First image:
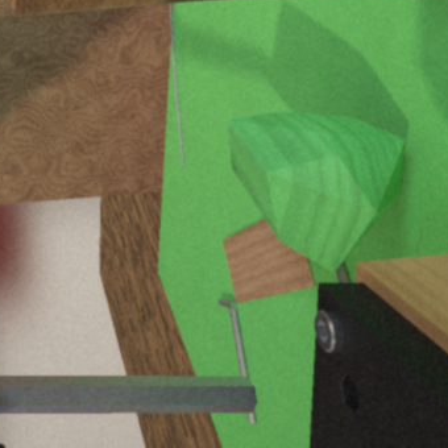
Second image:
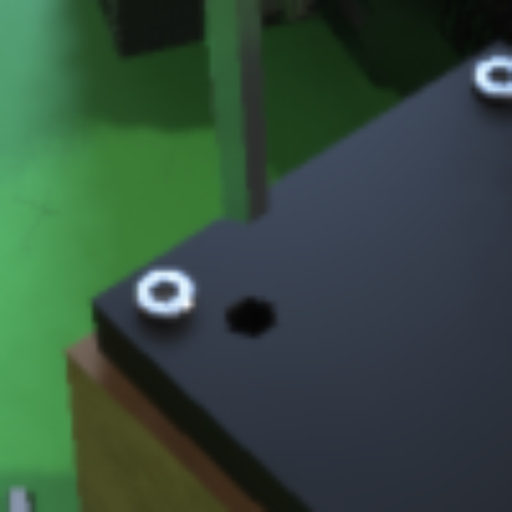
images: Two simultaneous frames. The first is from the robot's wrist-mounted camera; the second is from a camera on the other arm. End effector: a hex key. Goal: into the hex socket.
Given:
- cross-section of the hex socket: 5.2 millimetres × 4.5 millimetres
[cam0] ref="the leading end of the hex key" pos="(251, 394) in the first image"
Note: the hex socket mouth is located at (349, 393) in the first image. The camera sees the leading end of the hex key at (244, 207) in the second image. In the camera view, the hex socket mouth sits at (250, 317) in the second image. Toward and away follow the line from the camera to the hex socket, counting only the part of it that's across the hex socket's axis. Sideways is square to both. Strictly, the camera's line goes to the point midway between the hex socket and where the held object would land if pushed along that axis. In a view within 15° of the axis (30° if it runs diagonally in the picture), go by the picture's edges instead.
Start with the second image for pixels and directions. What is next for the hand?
It's lined up and straight, so guide it straight in.
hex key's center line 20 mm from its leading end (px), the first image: (126, 394)
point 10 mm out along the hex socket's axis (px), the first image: (288, 393)
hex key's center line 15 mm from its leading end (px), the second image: (237, 93)
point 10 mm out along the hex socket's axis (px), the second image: (246, 250)
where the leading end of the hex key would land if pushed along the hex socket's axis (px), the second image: (251, 316)
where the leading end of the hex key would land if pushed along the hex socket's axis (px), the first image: (349, 393)
